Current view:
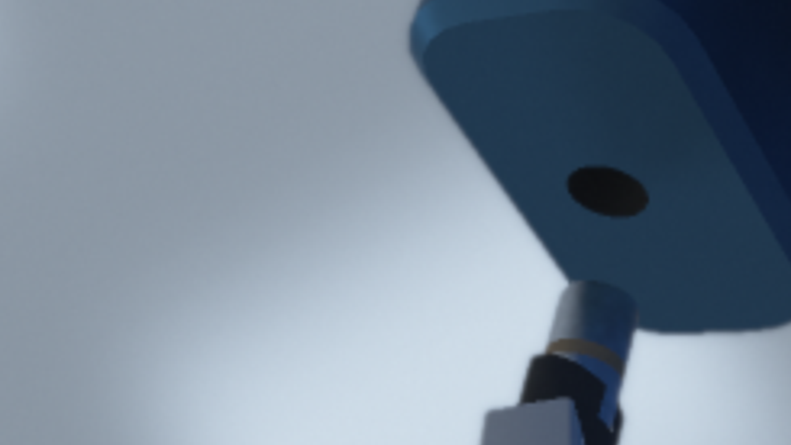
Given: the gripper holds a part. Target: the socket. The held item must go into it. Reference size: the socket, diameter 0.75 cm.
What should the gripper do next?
Move the part 2.0 mm left and 2.2 mm to the near side. Then push it straight in.
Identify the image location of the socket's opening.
[607, 191]
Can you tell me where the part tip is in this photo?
[600, 302]
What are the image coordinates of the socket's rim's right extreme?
[648, 203]
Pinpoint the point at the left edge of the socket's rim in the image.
[566, 180]
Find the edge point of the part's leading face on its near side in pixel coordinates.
[606, 282]
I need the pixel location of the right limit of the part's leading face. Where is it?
[640, 313]
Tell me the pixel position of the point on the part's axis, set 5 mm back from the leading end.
[587, 351]
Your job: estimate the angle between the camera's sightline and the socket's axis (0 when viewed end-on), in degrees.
54.6°
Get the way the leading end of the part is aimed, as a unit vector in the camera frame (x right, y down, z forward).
[0.27, -0.77, 0.58]
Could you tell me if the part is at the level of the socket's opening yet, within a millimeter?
no
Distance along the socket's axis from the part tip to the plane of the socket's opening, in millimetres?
9.9 mm
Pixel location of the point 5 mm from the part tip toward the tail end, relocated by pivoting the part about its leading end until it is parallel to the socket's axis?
[586, 350]
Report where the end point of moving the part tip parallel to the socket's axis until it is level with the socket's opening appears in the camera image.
[624, 211]
